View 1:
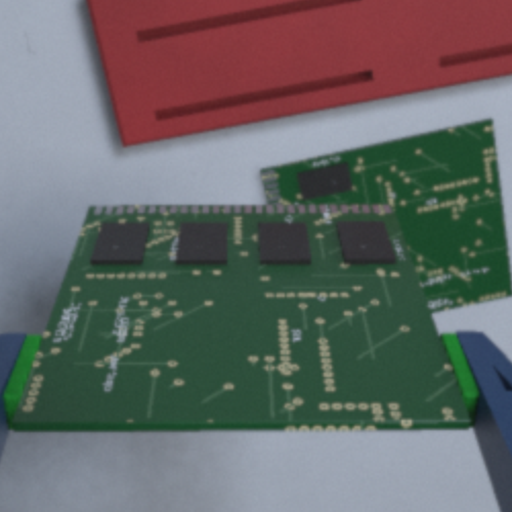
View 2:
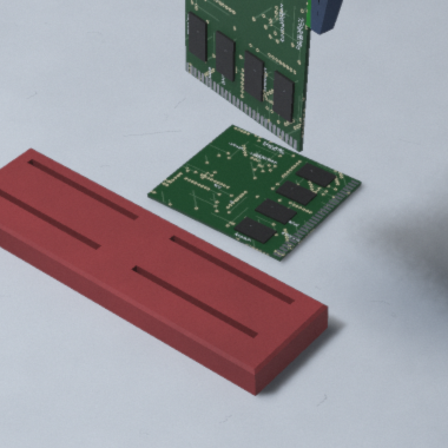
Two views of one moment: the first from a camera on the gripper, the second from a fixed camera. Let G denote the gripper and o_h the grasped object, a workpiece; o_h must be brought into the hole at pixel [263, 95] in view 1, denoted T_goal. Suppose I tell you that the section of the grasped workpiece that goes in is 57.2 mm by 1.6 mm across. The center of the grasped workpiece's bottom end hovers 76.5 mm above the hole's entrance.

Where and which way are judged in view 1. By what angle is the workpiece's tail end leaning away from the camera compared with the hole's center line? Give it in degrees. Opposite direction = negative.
2
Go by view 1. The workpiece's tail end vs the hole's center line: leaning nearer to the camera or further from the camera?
further
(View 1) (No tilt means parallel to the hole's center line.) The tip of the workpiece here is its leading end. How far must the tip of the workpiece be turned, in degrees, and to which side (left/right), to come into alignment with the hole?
2 degrees, left
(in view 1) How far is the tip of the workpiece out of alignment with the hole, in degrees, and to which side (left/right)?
2 degrees, right
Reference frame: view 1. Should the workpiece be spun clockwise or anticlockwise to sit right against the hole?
anticlockwise
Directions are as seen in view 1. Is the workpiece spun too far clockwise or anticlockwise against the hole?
clockwise
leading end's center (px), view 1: [240, 208]
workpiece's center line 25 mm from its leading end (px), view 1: [241, 269]
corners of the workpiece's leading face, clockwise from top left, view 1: [94, 204], [387, 203], [386, 211], [94, 212]
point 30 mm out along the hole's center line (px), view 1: [270, 128]
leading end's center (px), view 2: [242, 109]
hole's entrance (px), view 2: [230, 269]
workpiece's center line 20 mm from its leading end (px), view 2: [243, 58]
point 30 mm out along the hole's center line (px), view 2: [227, 207]
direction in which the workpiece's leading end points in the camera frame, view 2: [-0.05, 0.69, 0.72]
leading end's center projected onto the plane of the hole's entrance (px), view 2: [248, 278]
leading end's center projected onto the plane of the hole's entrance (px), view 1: [231, 101]
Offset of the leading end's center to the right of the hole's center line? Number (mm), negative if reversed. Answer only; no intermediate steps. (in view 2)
6.4
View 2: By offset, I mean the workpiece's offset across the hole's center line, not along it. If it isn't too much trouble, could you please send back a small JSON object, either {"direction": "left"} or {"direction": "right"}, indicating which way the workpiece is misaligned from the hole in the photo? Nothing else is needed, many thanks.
{"direction": "right"}
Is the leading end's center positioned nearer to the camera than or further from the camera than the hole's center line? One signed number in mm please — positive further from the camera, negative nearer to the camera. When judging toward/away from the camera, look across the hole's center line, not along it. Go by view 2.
-5.6
